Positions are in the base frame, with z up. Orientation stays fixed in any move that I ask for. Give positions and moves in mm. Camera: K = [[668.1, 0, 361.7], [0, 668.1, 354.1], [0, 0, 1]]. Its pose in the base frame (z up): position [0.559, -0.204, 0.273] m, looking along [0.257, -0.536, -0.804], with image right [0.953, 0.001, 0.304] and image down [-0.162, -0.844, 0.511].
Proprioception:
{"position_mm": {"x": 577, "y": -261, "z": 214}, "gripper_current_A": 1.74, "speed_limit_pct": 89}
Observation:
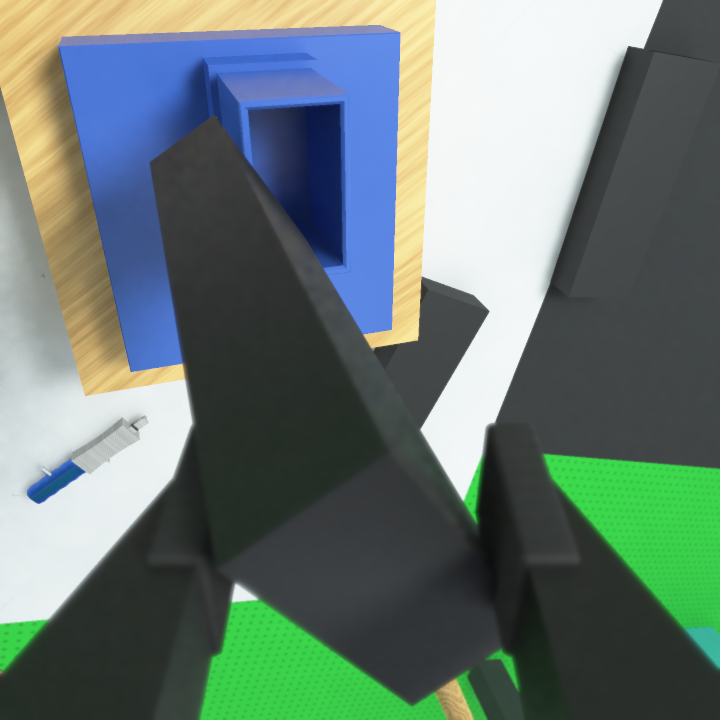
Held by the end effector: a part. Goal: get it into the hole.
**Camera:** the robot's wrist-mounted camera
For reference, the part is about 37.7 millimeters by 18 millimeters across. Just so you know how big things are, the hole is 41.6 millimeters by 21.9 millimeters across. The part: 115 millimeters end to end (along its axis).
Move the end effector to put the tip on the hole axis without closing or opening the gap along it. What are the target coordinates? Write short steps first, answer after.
Now at {"x": 577, "y": -261, "z": 214}
Move by {"x": 17, "y": 0, "z": 0}
x: 577 + 17 = 594
y: -261 + 0 = -261
z: 214 + 0 = 214
=> {"x": 594, "y": -261, "z": 214}
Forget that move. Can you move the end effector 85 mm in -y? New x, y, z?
{"x": 577, "y": -346, "z": 214}
